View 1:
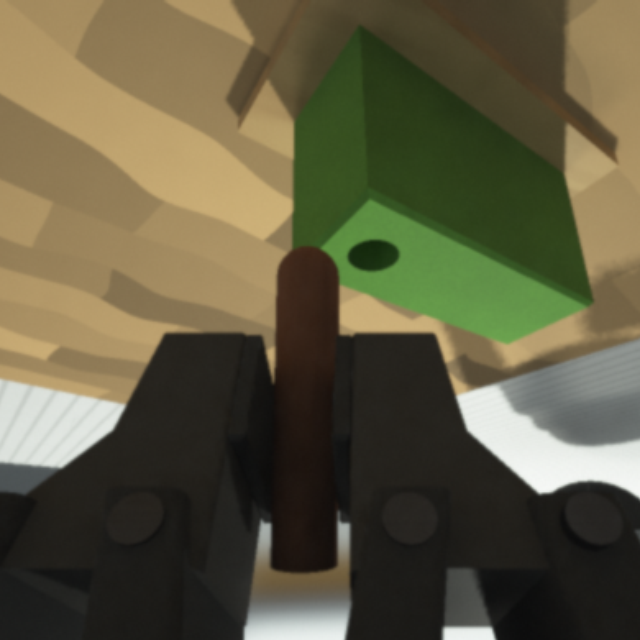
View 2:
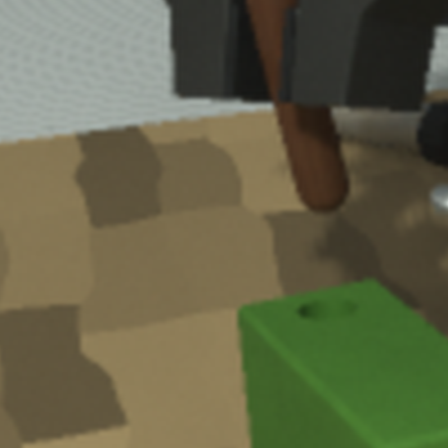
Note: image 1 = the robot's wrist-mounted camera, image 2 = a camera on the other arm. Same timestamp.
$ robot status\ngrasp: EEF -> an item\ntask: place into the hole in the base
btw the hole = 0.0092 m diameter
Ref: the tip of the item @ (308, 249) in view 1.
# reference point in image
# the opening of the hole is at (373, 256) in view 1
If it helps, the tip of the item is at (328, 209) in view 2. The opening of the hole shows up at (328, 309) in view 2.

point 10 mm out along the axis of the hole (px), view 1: (376, 306)
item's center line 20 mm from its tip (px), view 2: (300, 97)
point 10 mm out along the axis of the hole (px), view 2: (323, 247)
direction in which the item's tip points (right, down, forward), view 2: [0.16, 0.84, 0.52]
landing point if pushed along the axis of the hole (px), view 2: (333, 268)
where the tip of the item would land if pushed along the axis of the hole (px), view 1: (308, 191)
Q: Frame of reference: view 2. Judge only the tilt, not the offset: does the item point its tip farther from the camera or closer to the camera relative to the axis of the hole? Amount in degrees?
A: 9° farther
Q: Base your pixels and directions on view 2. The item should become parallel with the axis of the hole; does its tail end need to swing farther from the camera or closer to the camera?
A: farther
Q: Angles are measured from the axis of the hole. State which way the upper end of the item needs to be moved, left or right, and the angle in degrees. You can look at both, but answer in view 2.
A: Right, 9 degrees
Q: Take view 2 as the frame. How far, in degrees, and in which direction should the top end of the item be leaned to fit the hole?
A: 9° to the right
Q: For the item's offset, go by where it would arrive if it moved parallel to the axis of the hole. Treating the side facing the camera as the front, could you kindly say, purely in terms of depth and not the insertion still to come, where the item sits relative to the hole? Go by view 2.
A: Behind it
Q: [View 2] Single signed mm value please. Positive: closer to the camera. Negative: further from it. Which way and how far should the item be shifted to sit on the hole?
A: 18.6
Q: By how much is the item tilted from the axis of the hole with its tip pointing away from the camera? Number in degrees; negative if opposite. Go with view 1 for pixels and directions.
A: -13
